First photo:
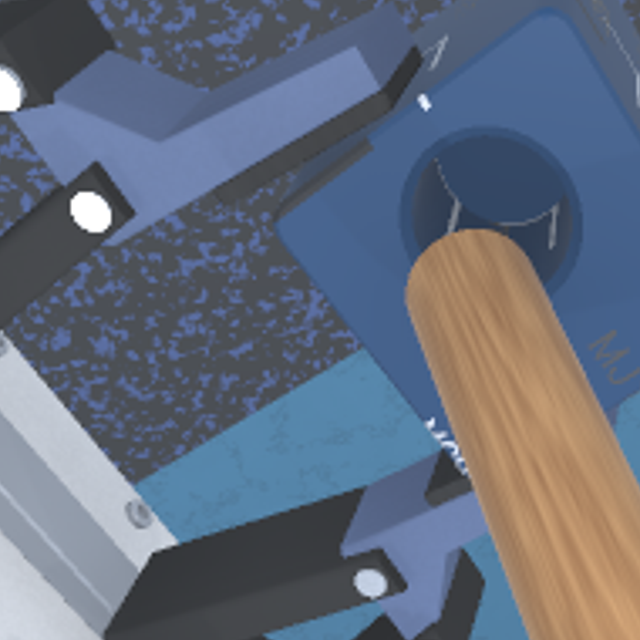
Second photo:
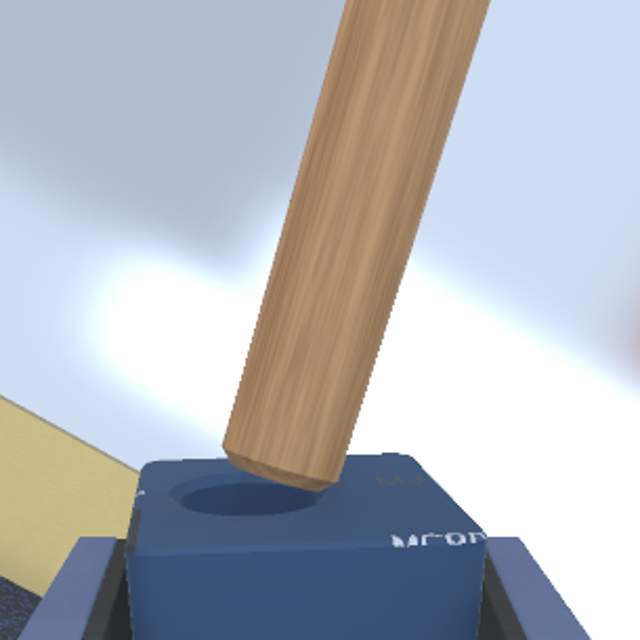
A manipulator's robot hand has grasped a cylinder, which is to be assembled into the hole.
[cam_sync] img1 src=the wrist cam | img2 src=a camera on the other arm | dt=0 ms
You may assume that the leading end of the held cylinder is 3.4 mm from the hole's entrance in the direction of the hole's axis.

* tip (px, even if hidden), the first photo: (468, 284)
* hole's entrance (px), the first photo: (491, 224)
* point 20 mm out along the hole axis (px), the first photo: (479, 284)
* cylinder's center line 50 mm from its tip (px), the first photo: (583, 555)
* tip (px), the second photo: (276, 476)
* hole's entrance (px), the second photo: (248, 491)
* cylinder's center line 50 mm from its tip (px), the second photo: (405, 42)
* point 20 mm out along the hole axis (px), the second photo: (244, 334)
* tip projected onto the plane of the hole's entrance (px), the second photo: (276, 502)
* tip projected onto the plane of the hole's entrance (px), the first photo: (470, 274)
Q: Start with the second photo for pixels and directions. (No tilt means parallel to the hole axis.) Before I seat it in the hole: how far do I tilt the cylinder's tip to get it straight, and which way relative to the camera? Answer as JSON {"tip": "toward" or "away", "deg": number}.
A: {"tip": "away", "deg": 9.1}
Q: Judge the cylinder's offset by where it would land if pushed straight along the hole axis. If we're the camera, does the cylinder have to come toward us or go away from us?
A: away from us
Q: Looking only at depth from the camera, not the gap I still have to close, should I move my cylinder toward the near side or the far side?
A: Toward the far side.
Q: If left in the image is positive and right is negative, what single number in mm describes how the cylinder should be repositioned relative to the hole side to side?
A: +3.6 mm
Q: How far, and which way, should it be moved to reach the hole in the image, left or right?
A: 3.6 mm left
